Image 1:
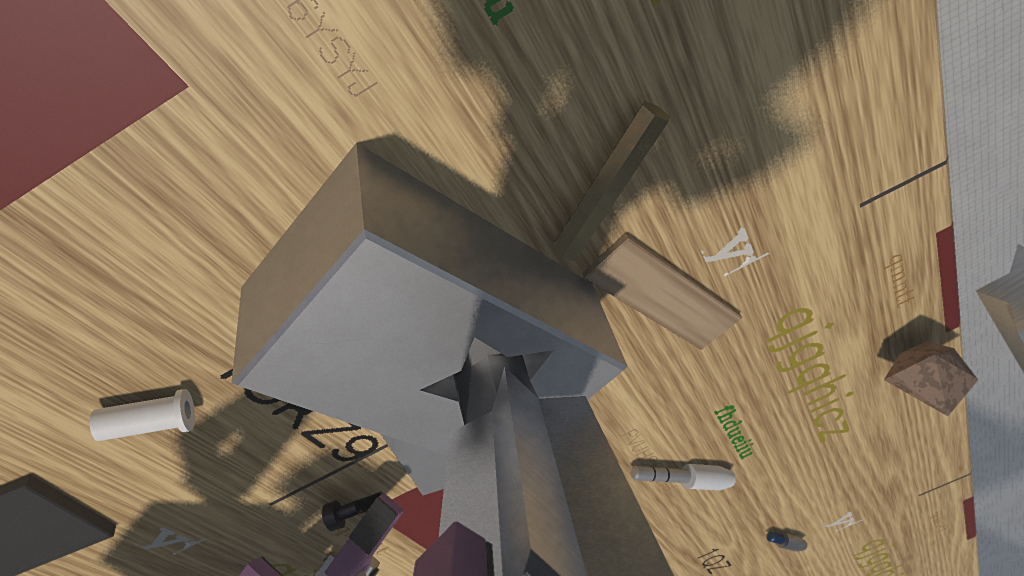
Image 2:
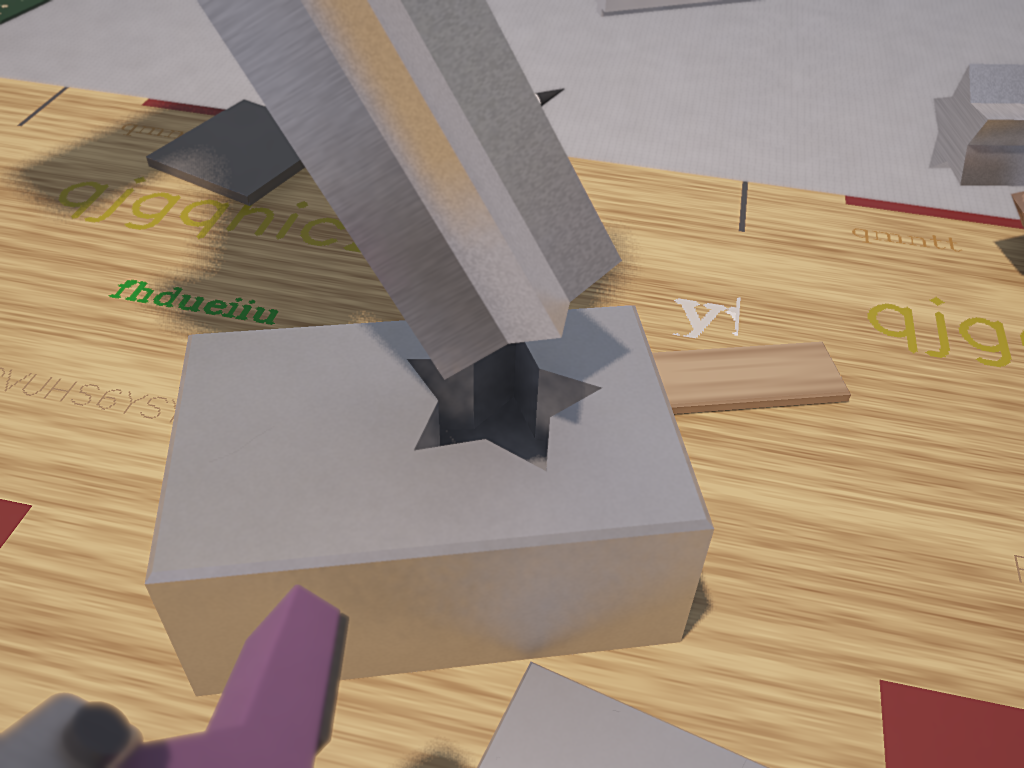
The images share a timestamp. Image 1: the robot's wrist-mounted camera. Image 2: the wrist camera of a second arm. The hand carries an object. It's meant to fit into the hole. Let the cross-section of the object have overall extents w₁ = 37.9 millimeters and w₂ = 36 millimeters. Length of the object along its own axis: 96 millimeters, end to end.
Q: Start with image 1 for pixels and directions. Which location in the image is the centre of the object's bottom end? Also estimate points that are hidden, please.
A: [523, 435]

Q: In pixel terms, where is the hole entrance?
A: [491, 383]

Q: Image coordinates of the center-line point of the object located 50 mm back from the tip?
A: [539, 522]

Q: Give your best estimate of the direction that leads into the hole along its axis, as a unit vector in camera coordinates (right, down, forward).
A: [-0.20, -0.66, 0.72]

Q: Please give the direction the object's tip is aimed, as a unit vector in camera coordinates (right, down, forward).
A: [-0.05, -0.15, 0.99]

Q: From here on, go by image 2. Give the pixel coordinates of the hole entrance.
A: [497, 395]

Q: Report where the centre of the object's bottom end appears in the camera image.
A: [523, 312]

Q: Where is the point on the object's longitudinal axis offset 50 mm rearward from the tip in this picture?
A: [373, 57]

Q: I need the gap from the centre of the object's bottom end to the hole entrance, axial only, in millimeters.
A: 18.4 mm

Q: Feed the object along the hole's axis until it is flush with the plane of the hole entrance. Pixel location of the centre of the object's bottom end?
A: [520, 384]

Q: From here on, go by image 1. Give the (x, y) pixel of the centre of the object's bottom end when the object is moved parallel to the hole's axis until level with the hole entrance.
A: [509, 383]

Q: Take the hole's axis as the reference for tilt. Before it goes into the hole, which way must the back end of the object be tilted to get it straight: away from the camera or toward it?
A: The back end must be tilted 35° away from the camera.

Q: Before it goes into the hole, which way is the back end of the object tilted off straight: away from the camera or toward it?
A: The back end is tilted 35° toward the camera.

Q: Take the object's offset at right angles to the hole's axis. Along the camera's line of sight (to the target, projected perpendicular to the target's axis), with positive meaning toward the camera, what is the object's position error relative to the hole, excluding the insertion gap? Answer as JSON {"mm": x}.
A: {"mm": -2.0}

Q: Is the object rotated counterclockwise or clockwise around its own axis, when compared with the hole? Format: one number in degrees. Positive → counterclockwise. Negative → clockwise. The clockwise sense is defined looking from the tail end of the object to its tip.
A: -1

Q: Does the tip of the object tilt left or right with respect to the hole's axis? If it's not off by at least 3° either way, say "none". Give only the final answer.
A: none

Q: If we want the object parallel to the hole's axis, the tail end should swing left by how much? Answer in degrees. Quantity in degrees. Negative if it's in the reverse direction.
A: -2

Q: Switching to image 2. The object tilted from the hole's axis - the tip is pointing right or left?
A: right
